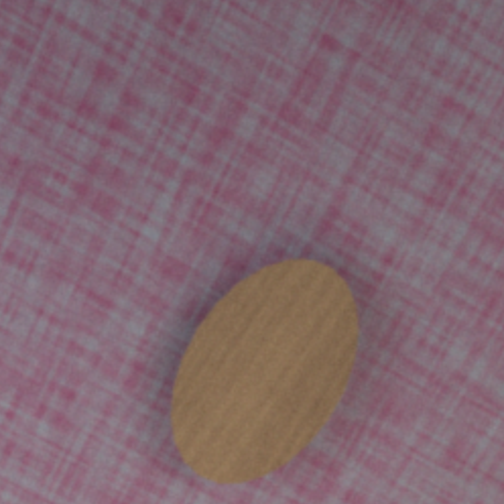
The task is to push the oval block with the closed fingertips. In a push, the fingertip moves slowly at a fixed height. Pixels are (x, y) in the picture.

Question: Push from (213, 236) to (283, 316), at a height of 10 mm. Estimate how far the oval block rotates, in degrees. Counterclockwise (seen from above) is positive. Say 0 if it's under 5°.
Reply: -26
